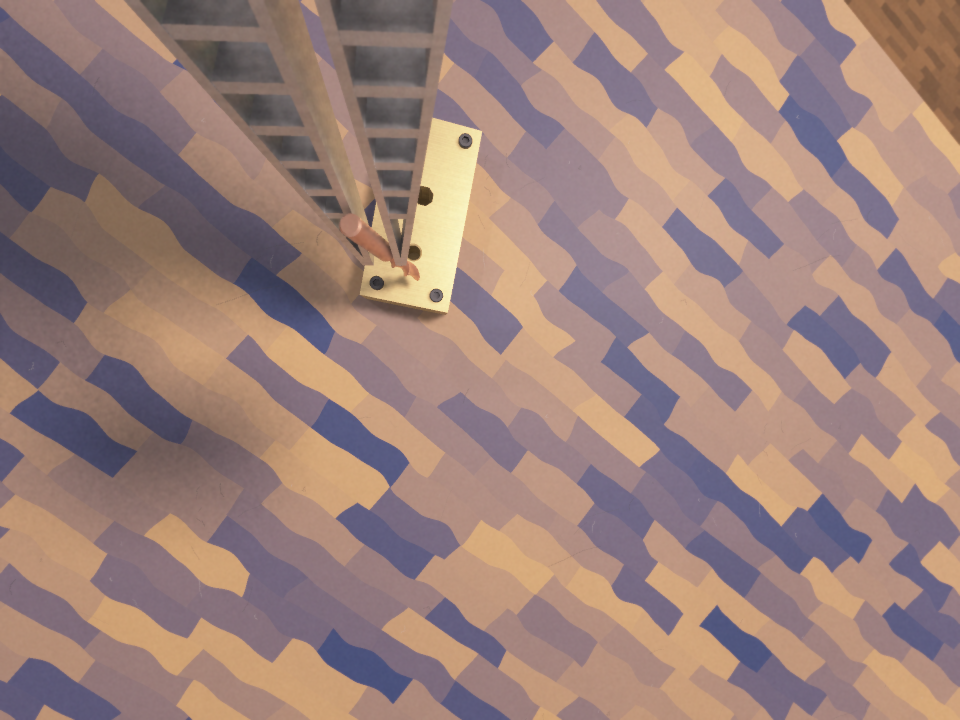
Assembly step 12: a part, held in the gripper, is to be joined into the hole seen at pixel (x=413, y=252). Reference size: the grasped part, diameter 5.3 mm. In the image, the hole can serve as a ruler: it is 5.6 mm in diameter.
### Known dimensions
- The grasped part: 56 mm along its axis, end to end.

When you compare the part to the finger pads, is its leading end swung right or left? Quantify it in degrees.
Right, 9°
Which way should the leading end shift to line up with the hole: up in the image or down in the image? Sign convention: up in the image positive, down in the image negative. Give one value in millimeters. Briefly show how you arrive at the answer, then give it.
Leading end at (414, 274), hole at (413, 252)
Gap along the axis ≈ 7.9 mm
Pushed straight in, it lands at (415, 277)
Its miss has a component of 25.3 px down in the image
Scale that way ≈ 2.67 px/mm
Offset = 25.3 / 2.67 = 9.5 mm
So: 9.5
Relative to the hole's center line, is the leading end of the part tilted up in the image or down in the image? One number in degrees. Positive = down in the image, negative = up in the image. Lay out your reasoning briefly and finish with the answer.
Leading end at (414, 274)
50 mm back along its center line: (360, 232)
If it were straight, that would be at (408, 243)
The difference has a component of 10.1 px up in the image
At about 4.24 px/mm, that's 10.1 / 4.24 = 2.4 mm
Its back end leans asin(2.4 / 50) = 3° that way, so its leading end points down in the image
So: 3
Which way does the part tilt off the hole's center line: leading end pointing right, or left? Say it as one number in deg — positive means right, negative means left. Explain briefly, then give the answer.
Leading end at (414, 274)
50 mm back along its center line: (360, 232)
If it were straight, that would be at (408, 243)
The difference has a component of 48.6 px left
At about 4.25 px/mm, that's 48.6 / 4.25 = 11.4 mm
Its back end leans asin(11.4 / 50) = 13° that way, so its leading end points right
So: 13
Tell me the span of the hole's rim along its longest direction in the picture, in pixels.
15 px
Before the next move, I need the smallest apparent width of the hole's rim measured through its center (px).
14 px
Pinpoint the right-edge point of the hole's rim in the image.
(420, 252)
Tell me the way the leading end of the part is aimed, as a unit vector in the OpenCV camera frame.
[0.10, -0.02, 0.99]
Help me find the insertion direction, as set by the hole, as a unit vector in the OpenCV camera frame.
[-0.13, -0.07, 0.99]
